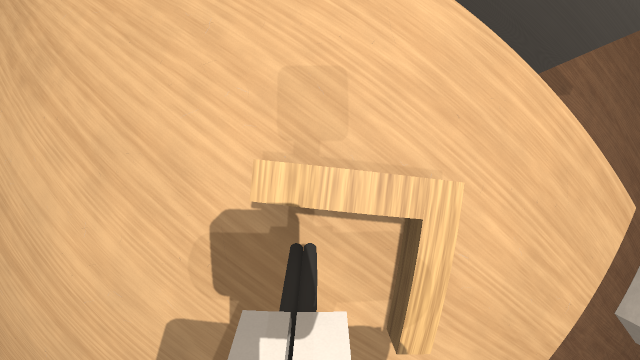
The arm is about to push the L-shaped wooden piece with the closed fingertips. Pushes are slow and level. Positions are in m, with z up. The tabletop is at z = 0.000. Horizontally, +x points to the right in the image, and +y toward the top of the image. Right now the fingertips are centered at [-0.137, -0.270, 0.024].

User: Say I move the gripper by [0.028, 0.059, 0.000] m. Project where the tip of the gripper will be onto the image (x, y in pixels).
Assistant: [359, 145]

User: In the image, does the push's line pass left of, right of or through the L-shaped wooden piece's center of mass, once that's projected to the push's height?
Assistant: Left of it

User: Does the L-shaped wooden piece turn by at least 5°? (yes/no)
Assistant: yes

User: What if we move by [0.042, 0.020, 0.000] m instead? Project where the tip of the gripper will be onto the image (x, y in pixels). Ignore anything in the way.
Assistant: [386, 223]
